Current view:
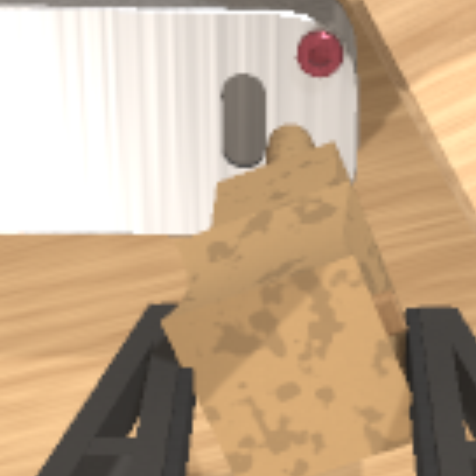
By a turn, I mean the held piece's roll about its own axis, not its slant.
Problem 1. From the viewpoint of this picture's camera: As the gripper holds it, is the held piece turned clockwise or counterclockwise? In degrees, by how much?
Counterclockwise, 21.8°
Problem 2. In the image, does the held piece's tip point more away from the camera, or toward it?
Away
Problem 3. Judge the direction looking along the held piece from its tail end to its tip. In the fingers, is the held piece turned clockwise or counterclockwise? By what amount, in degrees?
Counterclockwise, 21.8°
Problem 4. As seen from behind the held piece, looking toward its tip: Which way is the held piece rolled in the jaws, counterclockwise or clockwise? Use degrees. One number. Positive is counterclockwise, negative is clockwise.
+21.8
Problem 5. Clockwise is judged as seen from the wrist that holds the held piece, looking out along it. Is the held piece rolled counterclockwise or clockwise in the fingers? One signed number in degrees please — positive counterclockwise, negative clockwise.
+21.8
